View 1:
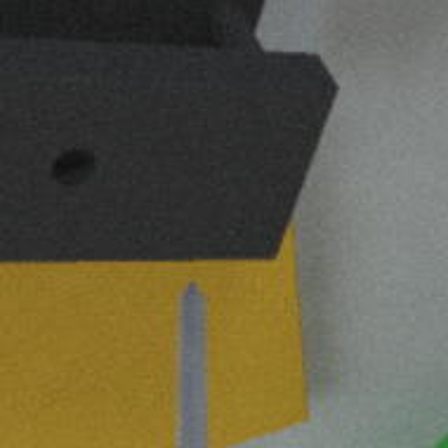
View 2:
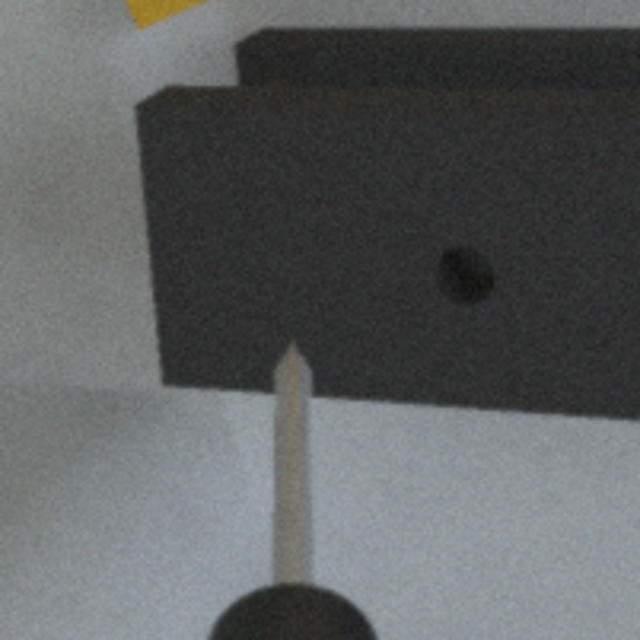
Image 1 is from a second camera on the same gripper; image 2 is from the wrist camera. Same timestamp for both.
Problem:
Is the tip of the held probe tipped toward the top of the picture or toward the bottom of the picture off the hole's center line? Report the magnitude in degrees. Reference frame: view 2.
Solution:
up, 8°
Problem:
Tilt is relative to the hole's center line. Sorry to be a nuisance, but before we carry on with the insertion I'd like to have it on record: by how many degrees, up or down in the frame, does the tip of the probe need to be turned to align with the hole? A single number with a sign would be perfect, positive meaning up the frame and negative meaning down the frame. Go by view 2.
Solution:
-8°
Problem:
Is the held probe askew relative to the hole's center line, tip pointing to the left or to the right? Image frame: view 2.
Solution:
left
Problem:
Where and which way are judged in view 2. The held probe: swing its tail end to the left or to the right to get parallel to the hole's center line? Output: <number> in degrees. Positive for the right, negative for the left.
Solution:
-21
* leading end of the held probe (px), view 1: (192, 282)
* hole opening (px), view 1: (74, 167)
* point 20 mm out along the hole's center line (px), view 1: (120, 293)
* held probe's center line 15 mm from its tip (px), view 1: (192, 364)
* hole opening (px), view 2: (464, 276)
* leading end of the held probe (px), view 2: (292, 346)
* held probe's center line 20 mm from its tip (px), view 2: (292, 503)
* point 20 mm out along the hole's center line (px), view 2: (389, 367)
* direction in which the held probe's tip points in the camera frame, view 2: [0.00, -0.32, 0.95]
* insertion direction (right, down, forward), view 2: [0.36, -0.17, 0.92]
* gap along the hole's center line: 18.1 mm
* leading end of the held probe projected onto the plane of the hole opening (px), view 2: (368, 267)
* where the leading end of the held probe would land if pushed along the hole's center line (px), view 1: (144, 171)
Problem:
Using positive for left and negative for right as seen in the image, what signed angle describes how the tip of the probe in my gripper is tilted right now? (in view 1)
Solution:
-12°
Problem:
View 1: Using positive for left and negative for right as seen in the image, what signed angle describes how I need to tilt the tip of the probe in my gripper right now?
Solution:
12°
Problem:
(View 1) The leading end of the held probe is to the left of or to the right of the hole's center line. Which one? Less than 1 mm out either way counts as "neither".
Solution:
right
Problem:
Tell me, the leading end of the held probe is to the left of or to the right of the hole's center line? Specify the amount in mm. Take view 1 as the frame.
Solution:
right, 7.1 mm
